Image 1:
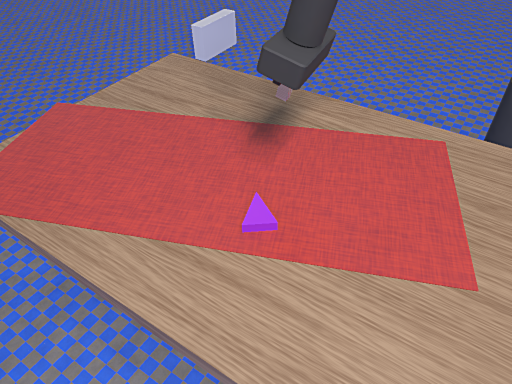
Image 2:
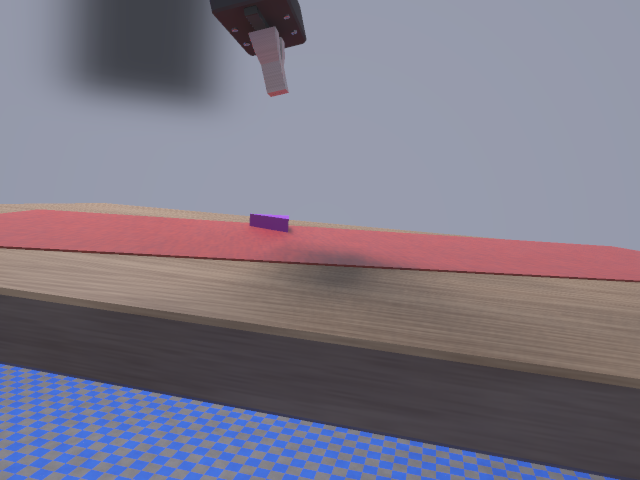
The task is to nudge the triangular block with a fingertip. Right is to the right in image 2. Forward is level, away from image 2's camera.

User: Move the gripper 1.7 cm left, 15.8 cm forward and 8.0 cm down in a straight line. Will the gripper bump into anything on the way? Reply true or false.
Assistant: false
